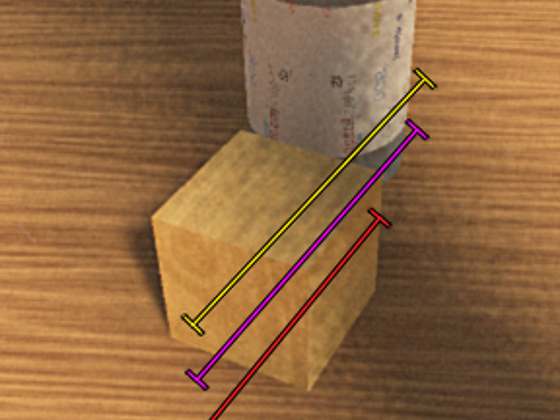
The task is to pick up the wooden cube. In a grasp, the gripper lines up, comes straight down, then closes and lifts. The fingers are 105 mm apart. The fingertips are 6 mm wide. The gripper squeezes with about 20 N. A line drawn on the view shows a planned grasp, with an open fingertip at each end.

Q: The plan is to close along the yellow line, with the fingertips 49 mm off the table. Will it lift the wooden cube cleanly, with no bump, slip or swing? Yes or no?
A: No
